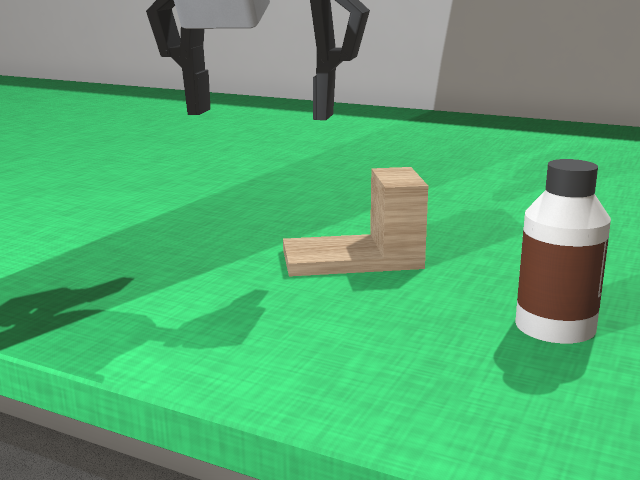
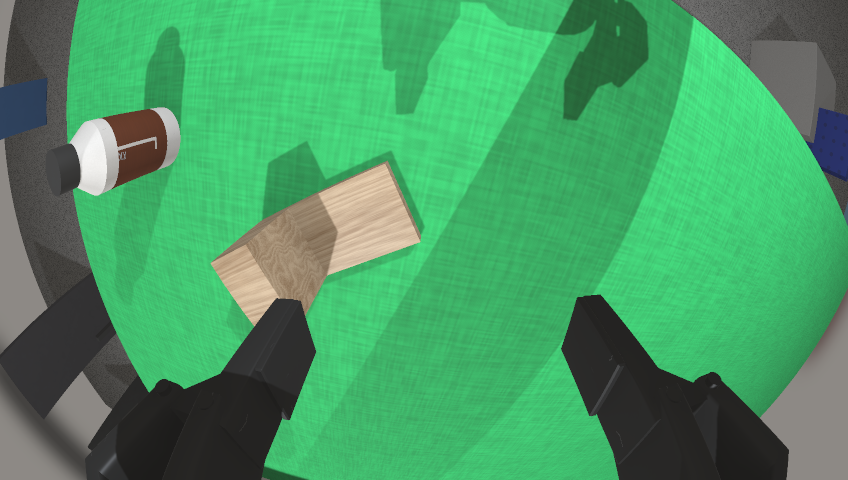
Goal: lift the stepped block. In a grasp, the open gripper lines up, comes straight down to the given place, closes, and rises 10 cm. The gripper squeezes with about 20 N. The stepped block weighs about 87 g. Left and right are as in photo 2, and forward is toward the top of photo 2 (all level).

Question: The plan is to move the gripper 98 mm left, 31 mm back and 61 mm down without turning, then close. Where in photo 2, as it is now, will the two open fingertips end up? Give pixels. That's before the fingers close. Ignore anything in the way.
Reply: (215, 286) and (334, 293)

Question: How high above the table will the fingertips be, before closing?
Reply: 50 mm

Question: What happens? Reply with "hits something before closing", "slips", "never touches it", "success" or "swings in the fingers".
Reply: success

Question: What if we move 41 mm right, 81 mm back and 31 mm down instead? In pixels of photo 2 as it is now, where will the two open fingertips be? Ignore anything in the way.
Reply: (430, 400) and (573, 388)

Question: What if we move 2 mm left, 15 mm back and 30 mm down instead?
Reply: (335, 307) and (531, 305)

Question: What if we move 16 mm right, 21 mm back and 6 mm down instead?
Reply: (366, 361) and (583, 352)

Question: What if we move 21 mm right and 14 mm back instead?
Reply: (376, 360) and (607, 347)

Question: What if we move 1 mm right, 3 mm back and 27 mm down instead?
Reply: (335, 288) and (546, 286)

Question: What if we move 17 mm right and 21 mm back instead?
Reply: (367, 373) and (592, 362)

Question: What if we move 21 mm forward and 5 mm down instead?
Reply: (301, 266) and (578, 262)
